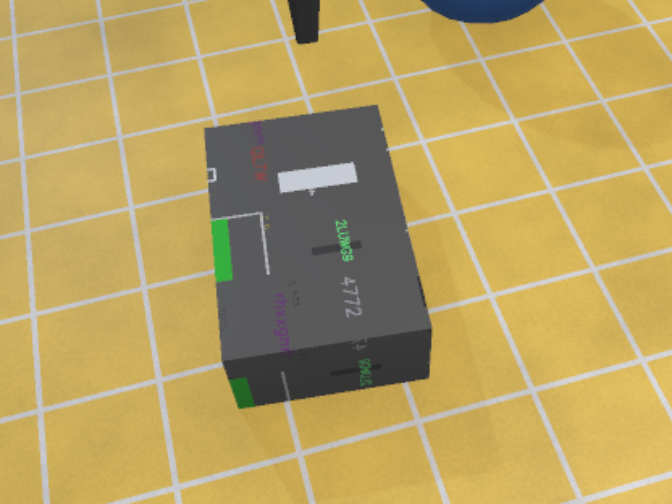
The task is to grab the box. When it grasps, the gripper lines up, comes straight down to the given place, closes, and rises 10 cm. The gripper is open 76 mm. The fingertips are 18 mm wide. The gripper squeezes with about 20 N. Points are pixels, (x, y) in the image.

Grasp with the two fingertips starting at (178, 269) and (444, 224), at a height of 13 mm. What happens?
It's held firmly, and lifts cleanly.
